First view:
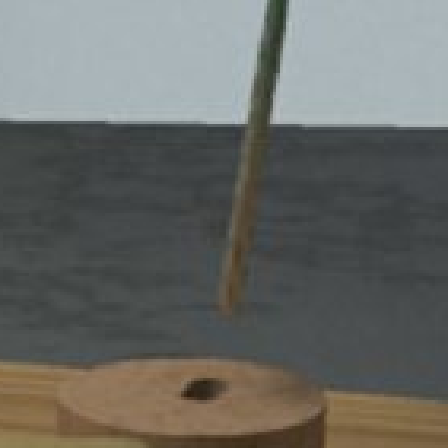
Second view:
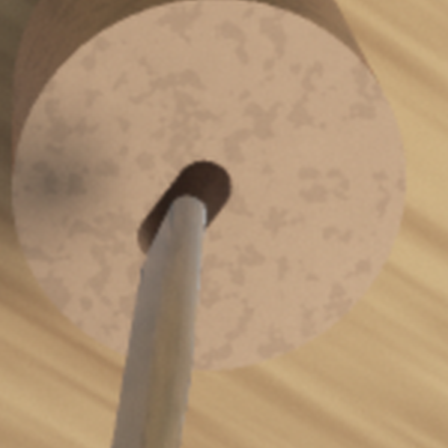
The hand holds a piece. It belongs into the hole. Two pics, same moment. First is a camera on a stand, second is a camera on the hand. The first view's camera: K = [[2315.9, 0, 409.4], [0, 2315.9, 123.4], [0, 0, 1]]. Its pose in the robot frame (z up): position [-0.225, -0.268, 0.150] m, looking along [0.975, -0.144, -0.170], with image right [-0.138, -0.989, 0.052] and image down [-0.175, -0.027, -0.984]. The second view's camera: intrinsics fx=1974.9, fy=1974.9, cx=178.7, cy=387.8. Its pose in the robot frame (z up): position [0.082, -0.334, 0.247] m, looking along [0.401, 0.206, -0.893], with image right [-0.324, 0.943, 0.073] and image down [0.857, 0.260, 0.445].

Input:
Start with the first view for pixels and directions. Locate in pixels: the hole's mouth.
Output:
(204,389)
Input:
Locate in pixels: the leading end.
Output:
(227,311)
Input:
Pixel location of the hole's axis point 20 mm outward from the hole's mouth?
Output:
(208,275)
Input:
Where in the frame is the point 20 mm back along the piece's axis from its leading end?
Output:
(246,195)
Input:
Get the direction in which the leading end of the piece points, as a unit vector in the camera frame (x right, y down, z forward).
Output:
[-0.17, 0.98, 0.14]
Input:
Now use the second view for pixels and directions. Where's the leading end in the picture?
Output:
(174,229)
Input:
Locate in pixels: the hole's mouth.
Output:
(184,212)
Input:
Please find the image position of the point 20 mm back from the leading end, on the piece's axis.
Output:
(165,300)
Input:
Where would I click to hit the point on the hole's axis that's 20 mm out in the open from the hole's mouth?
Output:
(198,282)
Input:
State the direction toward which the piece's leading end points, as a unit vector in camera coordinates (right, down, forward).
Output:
[0.04, -0.42, 0.91]
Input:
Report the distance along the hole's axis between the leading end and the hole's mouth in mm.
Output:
14.5 mm
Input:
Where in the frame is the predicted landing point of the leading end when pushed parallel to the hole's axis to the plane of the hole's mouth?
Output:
(165,182)
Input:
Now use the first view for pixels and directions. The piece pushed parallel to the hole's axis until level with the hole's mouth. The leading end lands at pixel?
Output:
(224,394)
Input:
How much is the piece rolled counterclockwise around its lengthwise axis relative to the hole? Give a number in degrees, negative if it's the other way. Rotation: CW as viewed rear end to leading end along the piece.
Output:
11
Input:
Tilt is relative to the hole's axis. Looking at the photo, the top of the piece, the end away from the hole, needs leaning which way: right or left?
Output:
left
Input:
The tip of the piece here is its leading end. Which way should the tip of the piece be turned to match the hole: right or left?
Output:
Right
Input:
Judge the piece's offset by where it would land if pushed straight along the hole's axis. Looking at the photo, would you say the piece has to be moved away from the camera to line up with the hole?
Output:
Yes
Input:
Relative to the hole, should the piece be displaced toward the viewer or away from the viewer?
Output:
Away from the viewer
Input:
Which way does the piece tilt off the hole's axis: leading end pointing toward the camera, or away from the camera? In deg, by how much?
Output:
toward, 1°
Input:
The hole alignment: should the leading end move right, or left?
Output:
left
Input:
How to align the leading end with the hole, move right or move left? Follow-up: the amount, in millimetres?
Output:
left, 3.4 mm
